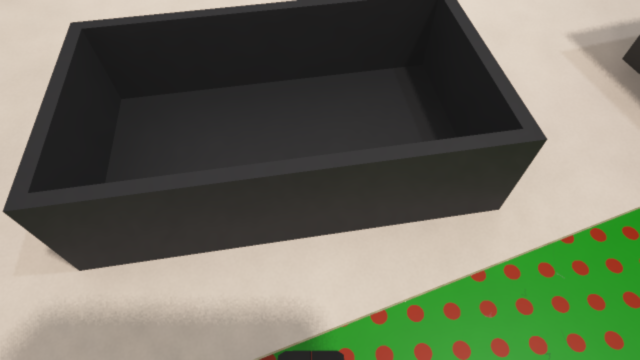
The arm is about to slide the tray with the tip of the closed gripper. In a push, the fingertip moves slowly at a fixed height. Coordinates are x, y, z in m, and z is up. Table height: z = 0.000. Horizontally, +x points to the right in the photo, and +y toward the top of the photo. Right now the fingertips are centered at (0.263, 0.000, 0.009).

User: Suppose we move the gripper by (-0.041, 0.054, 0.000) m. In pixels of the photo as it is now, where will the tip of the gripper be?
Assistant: (177, 162)

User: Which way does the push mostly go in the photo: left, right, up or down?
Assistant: up

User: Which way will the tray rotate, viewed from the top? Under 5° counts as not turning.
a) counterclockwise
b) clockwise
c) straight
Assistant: b

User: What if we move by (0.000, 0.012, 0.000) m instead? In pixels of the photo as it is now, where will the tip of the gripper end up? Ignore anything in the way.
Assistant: (312, 303)
